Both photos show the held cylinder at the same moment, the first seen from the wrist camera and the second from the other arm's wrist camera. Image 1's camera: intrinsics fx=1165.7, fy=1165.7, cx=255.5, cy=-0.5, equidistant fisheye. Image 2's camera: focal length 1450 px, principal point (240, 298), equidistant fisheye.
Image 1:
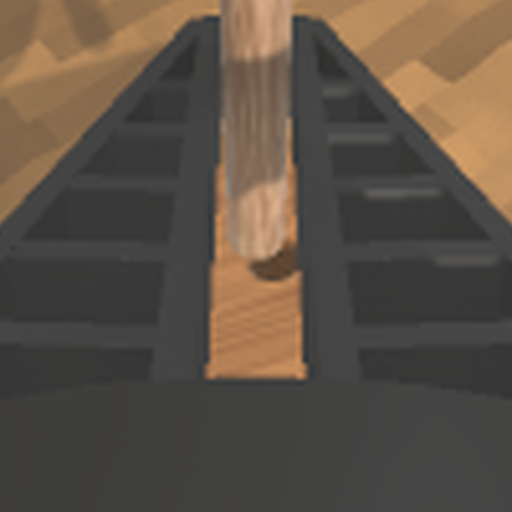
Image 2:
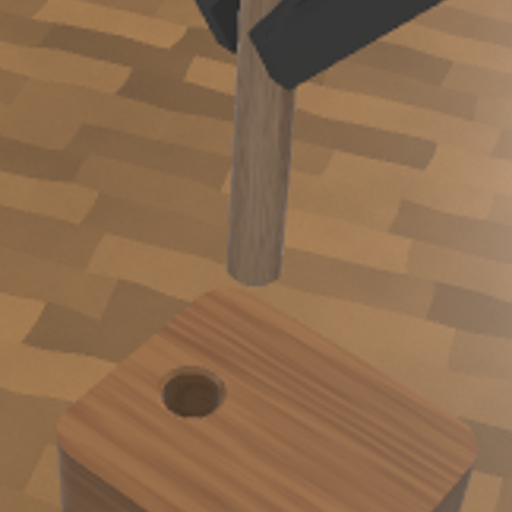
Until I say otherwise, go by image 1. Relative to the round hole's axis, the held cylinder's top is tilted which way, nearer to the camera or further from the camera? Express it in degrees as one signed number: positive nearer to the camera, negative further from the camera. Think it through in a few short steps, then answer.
If it were straight, the held cylinder would be seen about 34° from end-on
It's seen about 29° from end-on
Its top leans 34 - 29 = 5° nearer to the camera, so its tip points further from the camera
Answer: 5

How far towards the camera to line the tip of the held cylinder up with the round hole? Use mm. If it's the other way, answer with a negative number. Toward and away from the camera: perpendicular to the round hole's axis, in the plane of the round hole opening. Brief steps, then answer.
Image 1: tip at (255, 238), round hole at (273, 255)
Image 2: tip at (254, 273), round hole at (191, 392)
Let g be the gap along the axis, d the offset away from image 1's camera, and s the offset to the right in image 1
s ≈ -2.4 mm
In image 1 it looks 3.3 mm out along the axis: 0.55 g + 0.84 d + 0.01 s = 3.3
In image 2 it looks 19.5 mm out along the axis: 0.65 g - 0.56 d + 0.51 s = 19.5
Solving: g = 22.6 mm, d = -10.8 mm
Answer: -10.8

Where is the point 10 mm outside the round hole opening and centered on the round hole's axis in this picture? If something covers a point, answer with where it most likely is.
(267, 225)

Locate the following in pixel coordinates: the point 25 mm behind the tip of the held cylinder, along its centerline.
(255, 155)

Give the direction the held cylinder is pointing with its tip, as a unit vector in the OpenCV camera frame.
[0.00, 0.65, 0.76]

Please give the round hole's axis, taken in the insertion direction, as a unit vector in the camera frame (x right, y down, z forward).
[0.12, 0.70, 0.70]

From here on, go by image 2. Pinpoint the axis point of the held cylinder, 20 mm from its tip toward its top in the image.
(260, 169)

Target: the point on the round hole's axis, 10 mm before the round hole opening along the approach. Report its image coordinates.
(193, 352)

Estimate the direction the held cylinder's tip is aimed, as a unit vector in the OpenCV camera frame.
[-0.05, 0.79, 0.61]

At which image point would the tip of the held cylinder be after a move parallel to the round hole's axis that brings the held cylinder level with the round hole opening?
(245, 367)

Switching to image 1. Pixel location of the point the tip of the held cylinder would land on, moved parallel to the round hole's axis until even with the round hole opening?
(271, 306)
